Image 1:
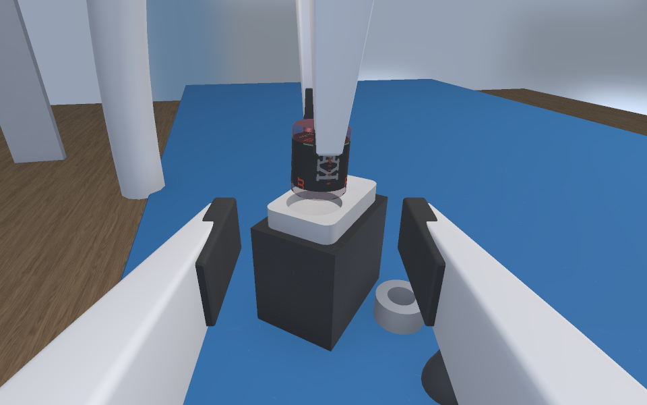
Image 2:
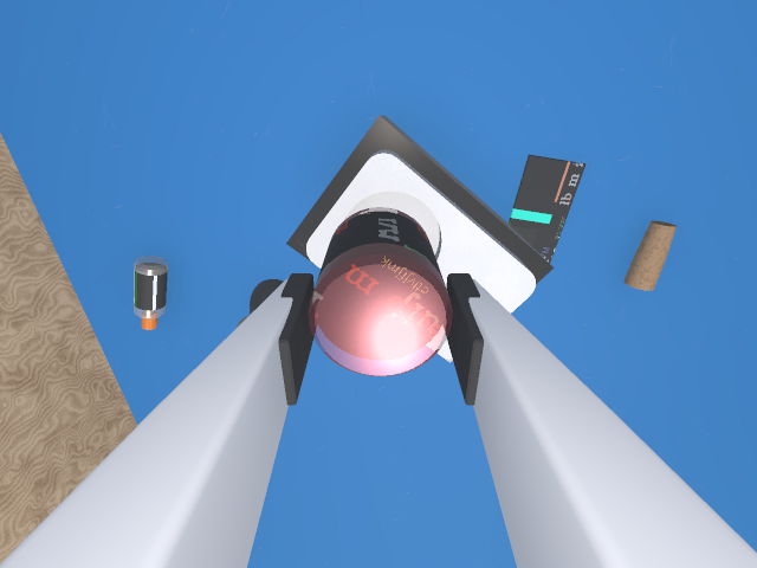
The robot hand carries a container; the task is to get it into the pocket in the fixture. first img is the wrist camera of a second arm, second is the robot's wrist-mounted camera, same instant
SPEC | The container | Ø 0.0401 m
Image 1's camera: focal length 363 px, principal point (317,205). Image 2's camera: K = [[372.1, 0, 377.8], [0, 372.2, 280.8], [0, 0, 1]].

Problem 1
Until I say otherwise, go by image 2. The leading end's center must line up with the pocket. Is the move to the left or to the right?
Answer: right
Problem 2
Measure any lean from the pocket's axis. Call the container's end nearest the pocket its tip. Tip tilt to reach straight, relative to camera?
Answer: 2° away from the camera.
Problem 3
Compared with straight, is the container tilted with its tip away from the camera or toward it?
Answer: It's tilted with its tip toward the camera.
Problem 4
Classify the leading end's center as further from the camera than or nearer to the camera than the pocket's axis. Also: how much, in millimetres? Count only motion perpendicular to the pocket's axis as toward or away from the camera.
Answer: further, 2.4 mm
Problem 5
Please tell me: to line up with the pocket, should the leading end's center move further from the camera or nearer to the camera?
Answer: nearer
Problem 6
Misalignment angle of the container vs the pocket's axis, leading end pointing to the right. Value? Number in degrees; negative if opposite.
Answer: -3
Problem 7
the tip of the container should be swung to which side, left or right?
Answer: right
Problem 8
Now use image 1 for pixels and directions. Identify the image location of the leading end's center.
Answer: (318,191)
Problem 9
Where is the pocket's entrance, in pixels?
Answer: (314,202)
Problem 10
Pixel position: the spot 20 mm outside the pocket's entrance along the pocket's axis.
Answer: (314,177)
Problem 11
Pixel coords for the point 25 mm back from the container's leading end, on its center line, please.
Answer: (320,157)
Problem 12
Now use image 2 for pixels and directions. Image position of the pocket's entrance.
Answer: (390,242)
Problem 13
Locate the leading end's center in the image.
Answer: (379,256)
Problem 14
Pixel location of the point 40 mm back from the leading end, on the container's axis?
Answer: (380,308)
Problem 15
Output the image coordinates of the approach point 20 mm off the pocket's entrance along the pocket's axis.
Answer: (389,259)
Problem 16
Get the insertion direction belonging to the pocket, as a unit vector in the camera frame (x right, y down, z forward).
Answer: [0.05, -0.40, 0.91]
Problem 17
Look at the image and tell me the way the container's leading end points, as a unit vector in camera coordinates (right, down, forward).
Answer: [0.00, -0.45, 0.90]
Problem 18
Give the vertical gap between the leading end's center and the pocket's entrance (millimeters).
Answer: 10.8 mm
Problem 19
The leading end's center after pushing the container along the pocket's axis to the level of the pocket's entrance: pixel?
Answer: (380,247)
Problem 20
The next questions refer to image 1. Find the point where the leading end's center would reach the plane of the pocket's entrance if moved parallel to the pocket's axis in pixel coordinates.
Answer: (318,204)
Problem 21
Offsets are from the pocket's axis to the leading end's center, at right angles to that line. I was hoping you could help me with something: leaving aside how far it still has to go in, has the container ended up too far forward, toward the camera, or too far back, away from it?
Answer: forward
